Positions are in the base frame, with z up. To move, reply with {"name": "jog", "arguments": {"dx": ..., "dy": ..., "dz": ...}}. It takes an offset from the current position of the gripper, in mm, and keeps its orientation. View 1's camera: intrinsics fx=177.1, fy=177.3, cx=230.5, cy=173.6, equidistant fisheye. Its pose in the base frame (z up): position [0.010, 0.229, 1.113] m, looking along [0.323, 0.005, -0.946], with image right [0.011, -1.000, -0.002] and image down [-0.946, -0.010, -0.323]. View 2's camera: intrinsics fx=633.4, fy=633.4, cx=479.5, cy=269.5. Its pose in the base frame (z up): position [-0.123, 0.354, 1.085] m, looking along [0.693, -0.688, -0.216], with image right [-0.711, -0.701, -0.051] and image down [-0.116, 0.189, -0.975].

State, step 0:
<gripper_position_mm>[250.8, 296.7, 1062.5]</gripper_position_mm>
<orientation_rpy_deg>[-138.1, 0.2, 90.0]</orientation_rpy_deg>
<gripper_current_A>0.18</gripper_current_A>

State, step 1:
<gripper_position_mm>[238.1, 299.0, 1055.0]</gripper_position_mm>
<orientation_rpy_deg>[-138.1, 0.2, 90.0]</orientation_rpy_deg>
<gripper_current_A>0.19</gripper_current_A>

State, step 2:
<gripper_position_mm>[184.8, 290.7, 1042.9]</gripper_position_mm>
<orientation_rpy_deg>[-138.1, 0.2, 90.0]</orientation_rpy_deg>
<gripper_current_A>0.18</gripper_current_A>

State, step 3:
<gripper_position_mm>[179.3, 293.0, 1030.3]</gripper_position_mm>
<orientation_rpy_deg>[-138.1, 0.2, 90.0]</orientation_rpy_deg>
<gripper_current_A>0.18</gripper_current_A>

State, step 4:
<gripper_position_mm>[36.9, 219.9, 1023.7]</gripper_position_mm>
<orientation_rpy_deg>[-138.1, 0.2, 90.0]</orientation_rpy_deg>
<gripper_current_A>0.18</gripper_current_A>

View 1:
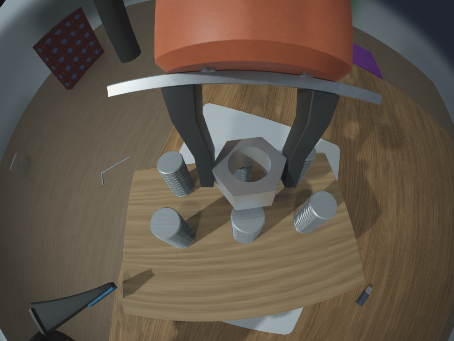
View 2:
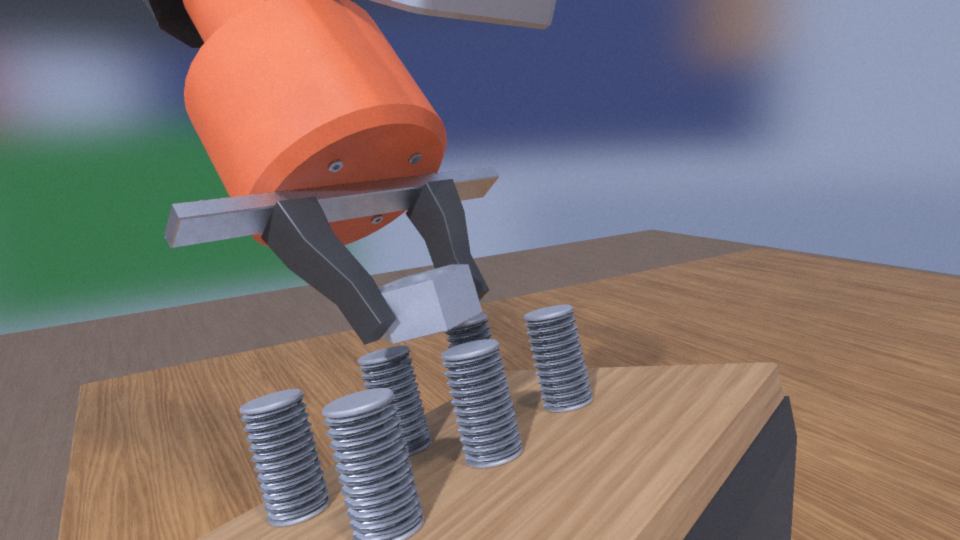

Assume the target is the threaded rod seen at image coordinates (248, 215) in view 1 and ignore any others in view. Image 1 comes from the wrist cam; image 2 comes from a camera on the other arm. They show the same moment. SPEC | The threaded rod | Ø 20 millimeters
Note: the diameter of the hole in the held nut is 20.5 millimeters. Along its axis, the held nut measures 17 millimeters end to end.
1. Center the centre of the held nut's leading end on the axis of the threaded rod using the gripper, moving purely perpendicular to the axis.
{"name": "jog", "arguments": {"dx": -17.0, "dy": 0.6, "dz": 3.9}}
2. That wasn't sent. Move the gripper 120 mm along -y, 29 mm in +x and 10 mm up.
{"name": "jog", "arguments": {"dx": 29.0, "dy": -120.0, "dz": 10.0}}
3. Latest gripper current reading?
0.18 A
